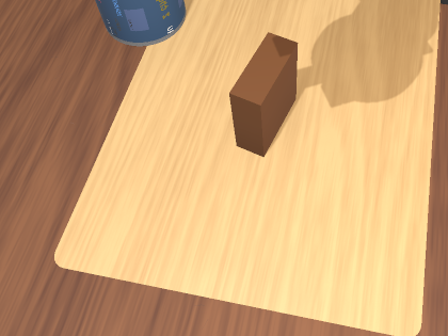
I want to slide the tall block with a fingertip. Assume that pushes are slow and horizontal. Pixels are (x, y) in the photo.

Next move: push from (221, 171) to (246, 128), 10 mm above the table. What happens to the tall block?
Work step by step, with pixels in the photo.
In the photo, it goes mostly up.
The center of mass is at (266, 96). Projected to the push's height, it's at (266, 114).
The push's line passes left of the center of mass.
Pushing up, left of the center of mass, turns it clockwise.
Answer: It slides, and turns clockwise by about 25° (seen from above).
